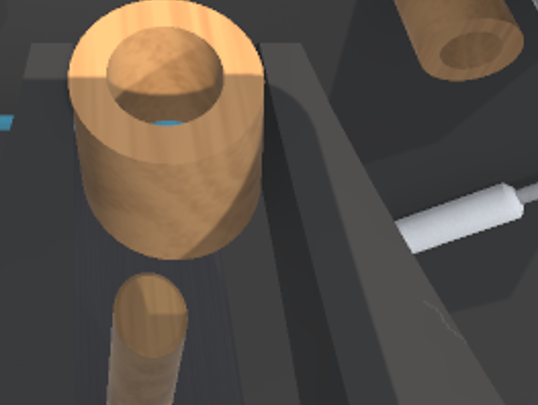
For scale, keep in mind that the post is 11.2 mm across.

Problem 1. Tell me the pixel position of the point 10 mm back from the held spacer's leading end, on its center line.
(167, 115)
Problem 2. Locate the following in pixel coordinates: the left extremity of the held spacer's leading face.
(84, 155)
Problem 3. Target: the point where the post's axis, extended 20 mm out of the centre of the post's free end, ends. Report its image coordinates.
(159, 247)
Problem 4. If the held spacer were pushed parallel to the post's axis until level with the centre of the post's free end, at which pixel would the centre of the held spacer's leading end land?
(151, 314)
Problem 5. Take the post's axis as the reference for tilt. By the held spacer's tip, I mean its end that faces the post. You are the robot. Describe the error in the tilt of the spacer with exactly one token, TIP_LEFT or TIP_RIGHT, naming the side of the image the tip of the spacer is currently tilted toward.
TIP_RIGHT
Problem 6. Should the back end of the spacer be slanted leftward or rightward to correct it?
It should be slanted rightward.
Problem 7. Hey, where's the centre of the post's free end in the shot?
(150, 311)
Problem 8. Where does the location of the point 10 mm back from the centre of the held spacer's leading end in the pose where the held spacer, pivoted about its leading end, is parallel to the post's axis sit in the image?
(176, 122)
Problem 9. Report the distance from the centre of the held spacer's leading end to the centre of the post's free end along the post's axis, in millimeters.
41 mm
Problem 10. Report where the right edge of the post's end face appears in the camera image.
(182, 319)
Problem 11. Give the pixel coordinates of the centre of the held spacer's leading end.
(170, 168)
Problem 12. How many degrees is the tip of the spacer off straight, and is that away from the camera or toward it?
4°, toward the camera
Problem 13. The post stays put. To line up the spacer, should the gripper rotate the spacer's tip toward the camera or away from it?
Rotate the tip 4° away from the camera.
